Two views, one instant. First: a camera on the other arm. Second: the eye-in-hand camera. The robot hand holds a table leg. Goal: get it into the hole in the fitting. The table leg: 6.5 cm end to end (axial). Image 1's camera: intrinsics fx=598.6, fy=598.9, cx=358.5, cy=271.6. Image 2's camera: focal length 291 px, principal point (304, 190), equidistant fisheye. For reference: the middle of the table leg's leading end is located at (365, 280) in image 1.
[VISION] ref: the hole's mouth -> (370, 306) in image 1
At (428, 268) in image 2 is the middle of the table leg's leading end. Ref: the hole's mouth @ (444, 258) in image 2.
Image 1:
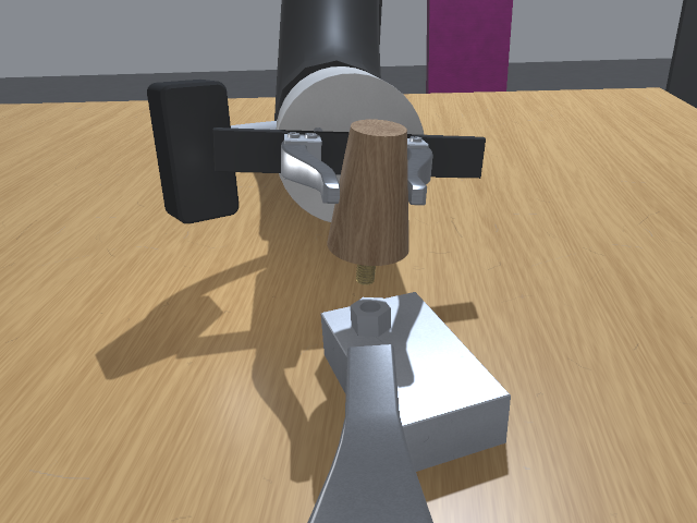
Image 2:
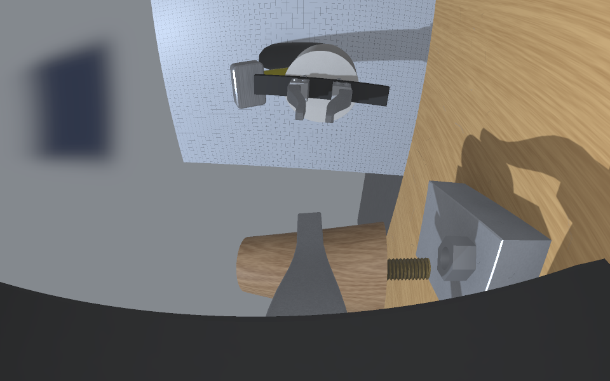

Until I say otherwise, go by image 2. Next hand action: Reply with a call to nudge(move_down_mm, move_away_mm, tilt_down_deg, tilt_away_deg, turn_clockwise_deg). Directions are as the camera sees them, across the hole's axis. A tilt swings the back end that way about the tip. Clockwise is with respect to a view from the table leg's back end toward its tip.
nudge(-3.8, 5.7, -3, -6, 0)
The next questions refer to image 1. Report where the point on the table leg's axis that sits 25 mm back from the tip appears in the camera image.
(369, 226)
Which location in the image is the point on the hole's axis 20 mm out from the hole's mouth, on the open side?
(368, 263)
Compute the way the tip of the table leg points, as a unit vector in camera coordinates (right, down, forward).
[-0.07, 0.86, 0.50]
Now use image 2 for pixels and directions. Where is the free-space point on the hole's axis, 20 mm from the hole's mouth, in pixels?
(394, 256)
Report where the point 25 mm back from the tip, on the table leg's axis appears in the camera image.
(357, 269)
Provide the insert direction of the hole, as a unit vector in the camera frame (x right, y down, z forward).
[0.99, 0.07, -0.08]
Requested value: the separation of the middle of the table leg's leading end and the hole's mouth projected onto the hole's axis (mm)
8.8
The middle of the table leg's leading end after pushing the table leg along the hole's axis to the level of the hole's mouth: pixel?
(450, 268)
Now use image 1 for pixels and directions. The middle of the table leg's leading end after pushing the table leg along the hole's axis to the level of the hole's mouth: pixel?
(365, 298)
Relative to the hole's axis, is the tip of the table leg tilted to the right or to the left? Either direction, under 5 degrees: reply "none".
Left
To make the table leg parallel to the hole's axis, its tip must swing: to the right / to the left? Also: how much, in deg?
6 degrees right
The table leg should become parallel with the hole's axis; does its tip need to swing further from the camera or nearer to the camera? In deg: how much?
2 degrees nearer
